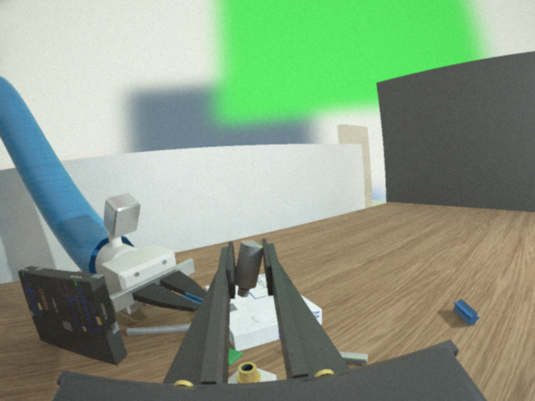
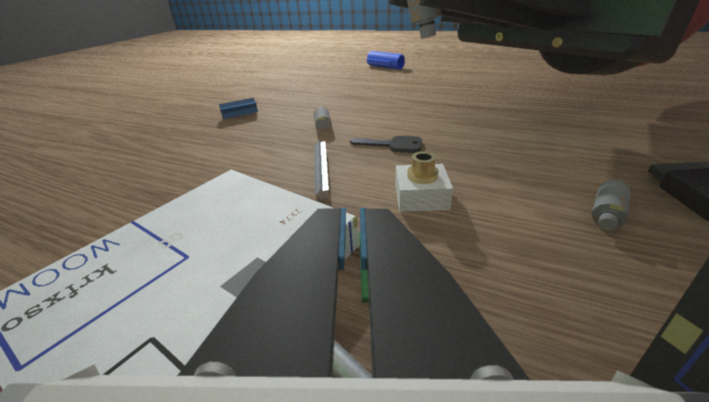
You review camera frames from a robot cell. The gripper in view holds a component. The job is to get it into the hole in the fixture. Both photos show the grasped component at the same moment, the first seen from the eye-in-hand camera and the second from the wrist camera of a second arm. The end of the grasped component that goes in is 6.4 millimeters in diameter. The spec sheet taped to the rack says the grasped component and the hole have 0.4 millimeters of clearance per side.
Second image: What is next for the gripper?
Swing the component's tail end 12° right and 11° towards the camera, pivoting on its tip. Shift the component 1 mm right and 4 mm towards the camera. Then guide it straight in.
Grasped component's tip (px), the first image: (242, 295)
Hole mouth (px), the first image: (247, 367)
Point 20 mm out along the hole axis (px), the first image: (243, 342)
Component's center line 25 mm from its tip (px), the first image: (251, 252)
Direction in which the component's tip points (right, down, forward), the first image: [-0.20, 0.98, 0.09]
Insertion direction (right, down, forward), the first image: [0.08, 0.99, 0.12]
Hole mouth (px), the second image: (423, 156)
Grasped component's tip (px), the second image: (428, 37)
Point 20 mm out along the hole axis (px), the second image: (426, 117)
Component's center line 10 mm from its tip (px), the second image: (424, 10)
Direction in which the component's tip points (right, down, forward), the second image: [0.22, 0.92, 0.33]
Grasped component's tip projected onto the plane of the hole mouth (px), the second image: (421, 153)
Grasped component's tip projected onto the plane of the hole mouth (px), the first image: (253, 369)
